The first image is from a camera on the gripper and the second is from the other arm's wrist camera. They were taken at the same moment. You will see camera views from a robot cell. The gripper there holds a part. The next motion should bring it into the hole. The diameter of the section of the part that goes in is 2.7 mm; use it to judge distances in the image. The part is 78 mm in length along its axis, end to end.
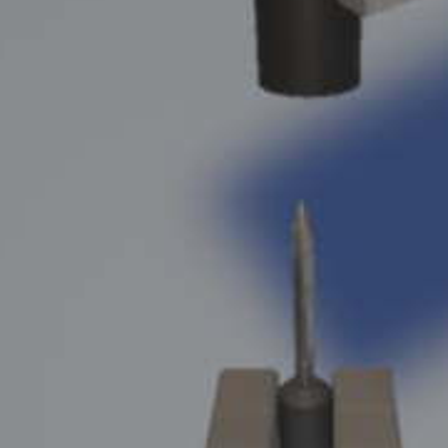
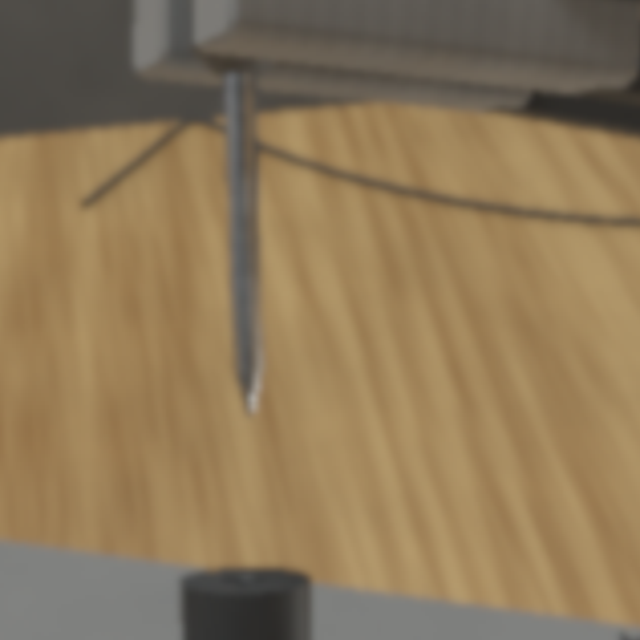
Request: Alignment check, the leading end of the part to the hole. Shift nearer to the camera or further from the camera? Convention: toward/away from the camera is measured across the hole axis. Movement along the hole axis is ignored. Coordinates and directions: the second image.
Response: nearer
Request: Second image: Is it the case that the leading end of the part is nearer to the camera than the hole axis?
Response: no
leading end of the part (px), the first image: [301, 201]
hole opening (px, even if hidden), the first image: [309, 82]
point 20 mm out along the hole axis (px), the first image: [311, 244]
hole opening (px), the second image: [245, 579]
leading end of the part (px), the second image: [248, 416]
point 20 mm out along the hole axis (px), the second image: [237, 341]
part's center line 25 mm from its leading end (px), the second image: [240, 93]
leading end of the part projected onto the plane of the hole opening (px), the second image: [253, 575]
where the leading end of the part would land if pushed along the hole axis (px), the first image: [298, 85]
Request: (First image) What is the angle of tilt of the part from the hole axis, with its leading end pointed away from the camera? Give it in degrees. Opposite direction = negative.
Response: 0
